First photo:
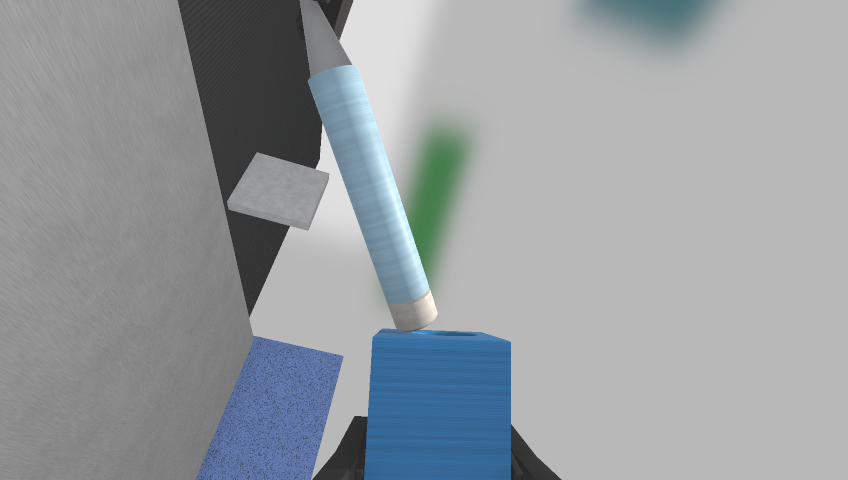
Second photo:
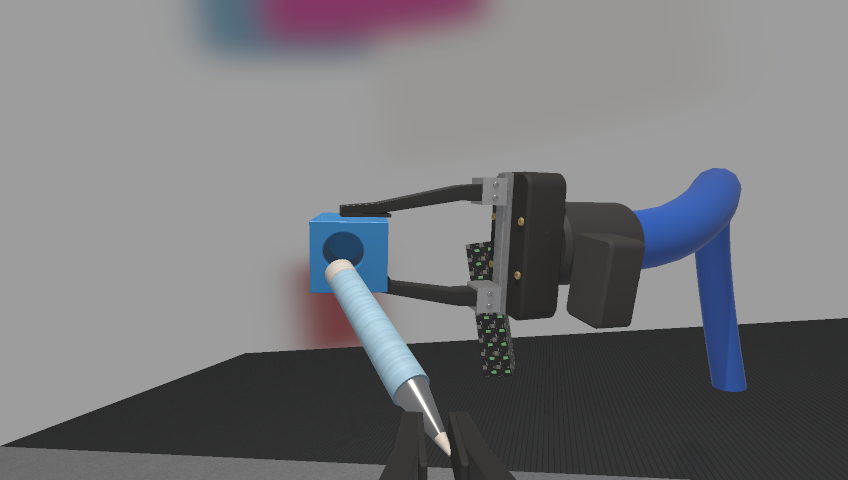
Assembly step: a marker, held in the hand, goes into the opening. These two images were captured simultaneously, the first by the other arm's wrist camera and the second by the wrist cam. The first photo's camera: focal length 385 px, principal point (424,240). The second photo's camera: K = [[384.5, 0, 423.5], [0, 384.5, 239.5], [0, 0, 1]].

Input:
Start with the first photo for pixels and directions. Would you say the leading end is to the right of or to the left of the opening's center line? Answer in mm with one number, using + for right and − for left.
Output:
-9
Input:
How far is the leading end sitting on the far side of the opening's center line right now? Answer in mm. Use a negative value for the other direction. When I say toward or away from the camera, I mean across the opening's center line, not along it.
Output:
2
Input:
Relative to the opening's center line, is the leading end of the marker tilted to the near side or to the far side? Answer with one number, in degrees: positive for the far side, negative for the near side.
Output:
25
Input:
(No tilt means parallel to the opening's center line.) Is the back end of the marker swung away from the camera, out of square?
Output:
No
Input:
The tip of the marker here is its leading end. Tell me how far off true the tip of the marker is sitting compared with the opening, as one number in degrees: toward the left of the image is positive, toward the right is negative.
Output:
-19°
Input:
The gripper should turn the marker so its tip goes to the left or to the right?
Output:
So the tip goes to the left.
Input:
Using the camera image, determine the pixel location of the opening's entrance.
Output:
(444,333)
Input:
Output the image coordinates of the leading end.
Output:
(417,321)
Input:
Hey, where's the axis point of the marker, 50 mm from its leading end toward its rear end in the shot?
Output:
(366,173)
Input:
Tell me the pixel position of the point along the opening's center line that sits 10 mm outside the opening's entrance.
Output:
(445,301)
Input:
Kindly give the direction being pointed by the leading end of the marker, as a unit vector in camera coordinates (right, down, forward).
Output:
[0.30, 0.93, 0.23]
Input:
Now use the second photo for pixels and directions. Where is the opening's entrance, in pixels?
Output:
(343,252)
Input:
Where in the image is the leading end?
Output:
(338,270)
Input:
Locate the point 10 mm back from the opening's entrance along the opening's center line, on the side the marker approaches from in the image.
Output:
(342,255)
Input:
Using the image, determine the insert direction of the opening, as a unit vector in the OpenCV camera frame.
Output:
[-0.14, -0.14, 0.98]
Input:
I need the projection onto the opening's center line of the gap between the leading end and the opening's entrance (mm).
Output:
3 mm
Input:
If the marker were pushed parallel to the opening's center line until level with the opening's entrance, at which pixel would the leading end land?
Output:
(339,269)
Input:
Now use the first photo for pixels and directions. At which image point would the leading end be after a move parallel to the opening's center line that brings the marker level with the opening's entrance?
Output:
(416,332)
